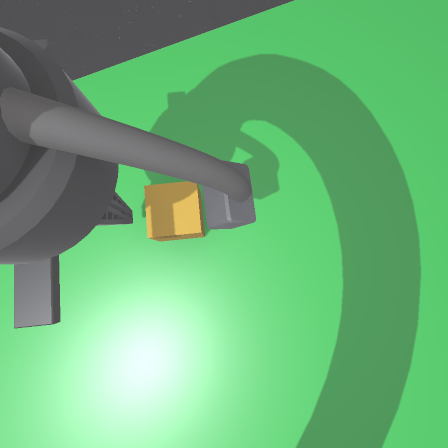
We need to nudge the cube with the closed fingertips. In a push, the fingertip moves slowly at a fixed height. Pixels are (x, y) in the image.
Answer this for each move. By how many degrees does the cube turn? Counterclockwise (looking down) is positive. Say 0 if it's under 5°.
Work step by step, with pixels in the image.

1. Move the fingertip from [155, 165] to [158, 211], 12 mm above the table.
Center of mass: [176, 213]
Looking along the push, its line passes 20 mm right of the center of mass.
Pushing on the right turns it counterclockwise.
Answer: 34
